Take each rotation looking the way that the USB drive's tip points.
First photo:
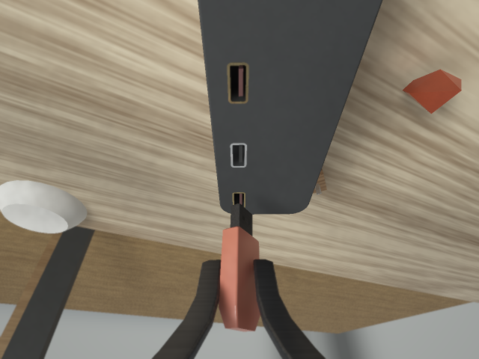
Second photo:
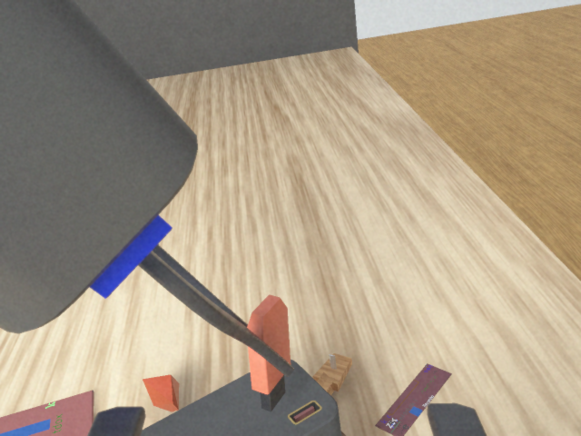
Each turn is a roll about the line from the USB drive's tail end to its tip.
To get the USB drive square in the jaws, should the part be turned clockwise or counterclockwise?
clockwise
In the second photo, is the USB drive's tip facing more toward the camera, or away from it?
away
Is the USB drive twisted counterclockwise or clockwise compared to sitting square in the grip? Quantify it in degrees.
counterclockwise, 29.5°
